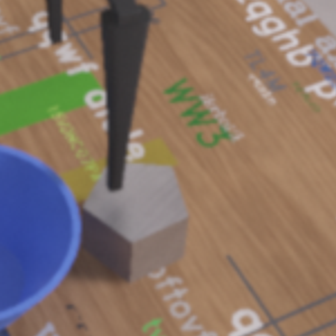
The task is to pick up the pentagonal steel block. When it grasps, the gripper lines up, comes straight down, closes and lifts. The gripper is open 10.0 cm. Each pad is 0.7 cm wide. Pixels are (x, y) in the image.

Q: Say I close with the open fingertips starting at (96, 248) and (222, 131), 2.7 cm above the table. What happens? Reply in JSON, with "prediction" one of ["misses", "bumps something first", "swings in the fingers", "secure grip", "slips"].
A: {"prediction": "secure grip"}
